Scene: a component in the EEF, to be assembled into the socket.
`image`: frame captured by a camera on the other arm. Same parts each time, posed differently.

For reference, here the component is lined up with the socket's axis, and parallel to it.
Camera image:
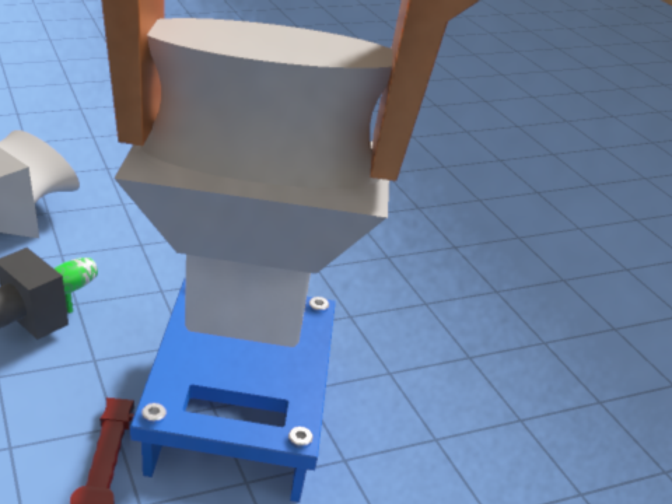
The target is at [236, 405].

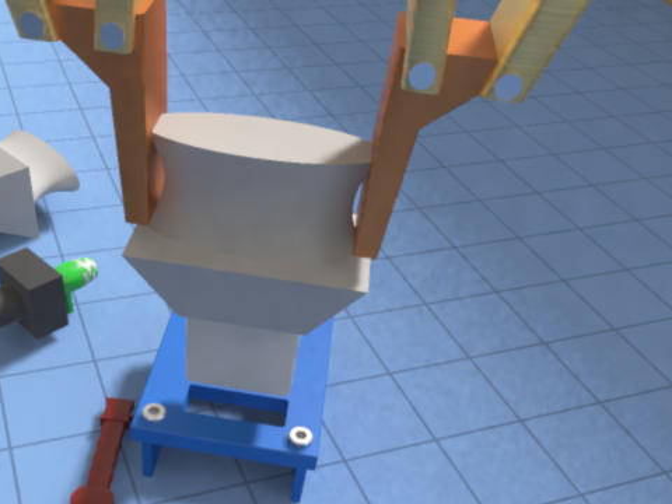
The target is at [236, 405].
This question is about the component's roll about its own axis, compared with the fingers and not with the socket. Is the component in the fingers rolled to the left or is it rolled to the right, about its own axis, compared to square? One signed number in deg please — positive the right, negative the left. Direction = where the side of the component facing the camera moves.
0
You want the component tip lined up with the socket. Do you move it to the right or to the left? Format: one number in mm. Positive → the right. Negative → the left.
0
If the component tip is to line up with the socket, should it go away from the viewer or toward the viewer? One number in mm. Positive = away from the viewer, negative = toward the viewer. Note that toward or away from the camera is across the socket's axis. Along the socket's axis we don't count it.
-2
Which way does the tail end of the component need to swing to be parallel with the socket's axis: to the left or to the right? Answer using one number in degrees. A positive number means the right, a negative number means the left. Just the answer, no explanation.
0
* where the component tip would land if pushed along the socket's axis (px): [237, 400]

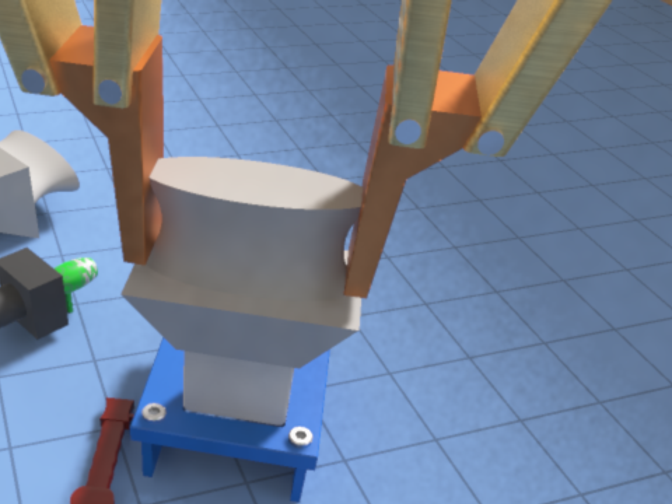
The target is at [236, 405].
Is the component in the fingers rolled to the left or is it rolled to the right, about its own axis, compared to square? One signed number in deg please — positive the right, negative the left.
0
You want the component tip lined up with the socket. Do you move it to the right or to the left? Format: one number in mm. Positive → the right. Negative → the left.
0
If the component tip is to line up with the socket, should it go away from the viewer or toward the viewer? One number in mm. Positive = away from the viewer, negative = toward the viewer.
0
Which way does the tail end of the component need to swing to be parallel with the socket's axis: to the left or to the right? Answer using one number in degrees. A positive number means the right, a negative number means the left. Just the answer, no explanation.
0
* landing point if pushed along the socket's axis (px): [236, 405]

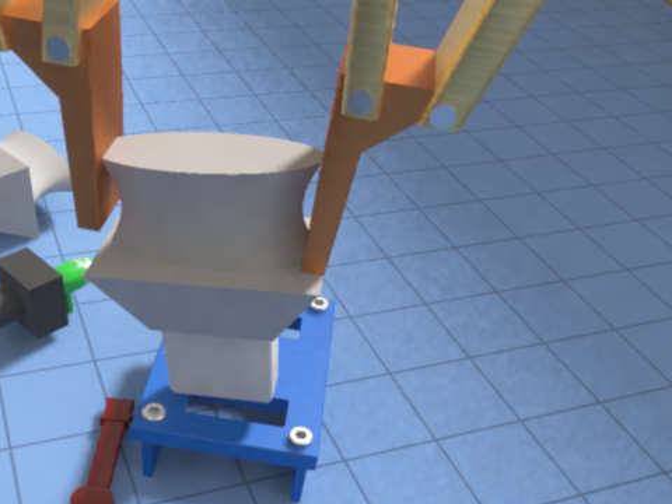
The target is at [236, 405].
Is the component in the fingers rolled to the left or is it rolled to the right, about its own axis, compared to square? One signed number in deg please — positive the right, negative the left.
0
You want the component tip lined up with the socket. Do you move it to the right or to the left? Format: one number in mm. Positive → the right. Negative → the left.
4
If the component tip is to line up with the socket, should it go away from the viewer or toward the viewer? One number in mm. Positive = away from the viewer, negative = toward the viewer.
-3
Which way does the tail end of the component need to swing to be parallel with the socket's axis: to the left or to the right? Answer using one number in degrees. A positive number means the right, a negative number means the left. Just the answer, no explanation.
7
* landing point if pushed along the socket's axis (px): [223, 397]

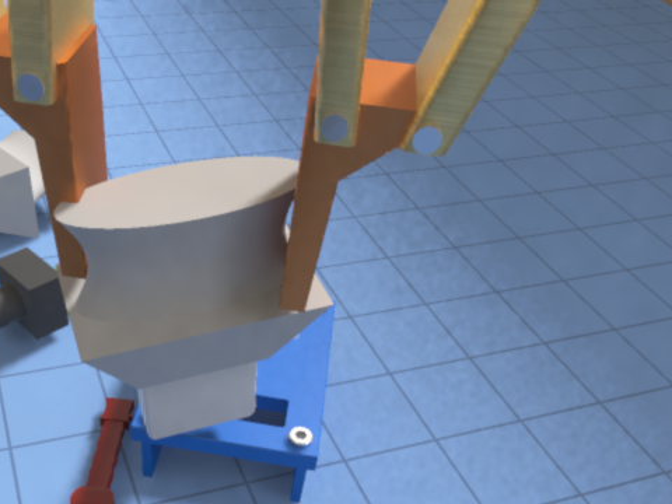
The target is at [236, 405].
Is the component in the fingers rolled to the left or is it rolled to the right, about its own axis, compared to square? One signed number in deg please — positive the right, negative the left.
28
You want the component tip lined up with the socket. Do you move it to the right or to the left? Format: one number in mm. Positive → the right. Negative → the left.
11
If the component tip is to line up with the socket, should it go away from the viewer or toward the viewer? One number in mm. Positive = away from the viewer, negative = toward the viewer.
11
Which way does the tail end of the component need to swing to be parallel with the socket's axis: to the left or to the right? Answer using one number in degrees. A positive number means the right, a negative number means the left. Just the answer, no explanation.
3
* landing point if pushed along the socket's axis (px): [197, 430]

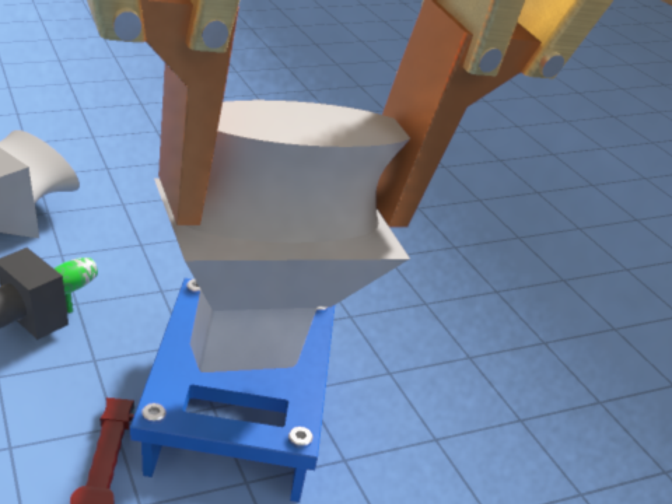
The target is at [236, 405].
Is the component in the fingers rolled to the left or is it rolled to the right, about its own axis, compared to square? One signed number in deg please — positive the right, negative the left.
0
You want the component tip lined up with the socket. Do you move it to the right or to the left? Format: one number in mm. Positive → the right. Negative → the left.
-1
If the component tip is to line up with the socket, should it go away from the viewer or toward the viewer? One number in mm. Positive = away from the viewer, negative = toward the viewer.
-8
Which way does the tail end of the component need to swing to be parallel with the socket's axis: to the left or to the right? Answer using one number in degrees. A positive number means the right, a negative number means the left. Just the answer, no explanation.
-7
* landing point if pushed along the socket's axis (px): [240, 387]

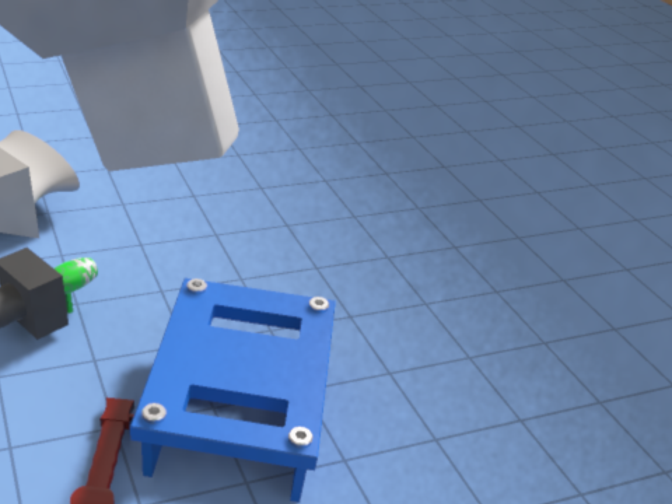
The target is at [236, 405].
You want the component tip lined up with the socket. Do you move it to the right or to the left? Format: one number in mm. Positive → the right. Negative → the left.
19
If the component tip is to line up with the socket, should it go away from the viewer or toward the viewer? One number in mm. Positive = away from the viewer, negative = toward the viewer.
-4
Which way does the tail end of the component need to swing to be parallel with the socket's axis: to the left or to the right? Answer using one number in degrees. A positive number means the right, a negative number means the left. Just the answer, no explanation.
19
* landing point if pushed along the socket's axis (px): [171, 393]

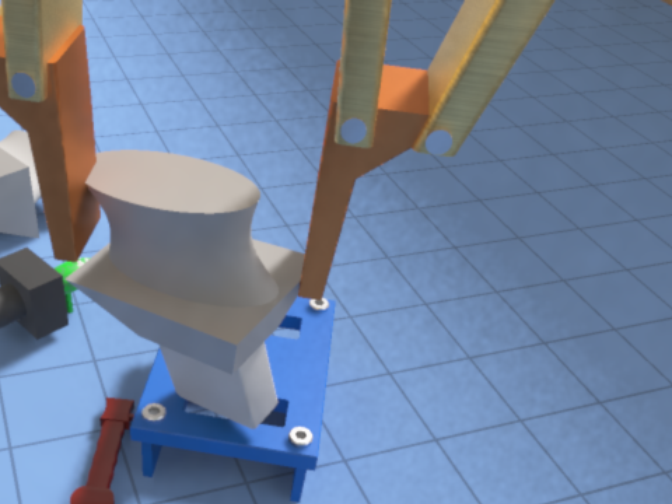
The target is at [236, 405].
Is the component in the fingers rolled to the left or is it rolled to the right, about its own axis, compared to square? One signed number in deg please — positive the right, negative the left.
-29
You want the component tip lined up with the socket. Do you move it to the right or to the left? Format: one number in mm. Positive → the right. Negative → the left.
3
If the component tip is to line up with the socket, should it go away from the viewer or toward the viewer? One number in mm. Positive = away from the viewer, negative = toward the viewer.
2
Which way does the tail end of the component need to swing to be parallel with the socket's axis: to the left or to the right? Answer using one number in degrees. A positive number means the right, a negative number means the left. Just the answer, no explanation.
15
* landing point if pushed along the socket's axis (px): [225, 409]
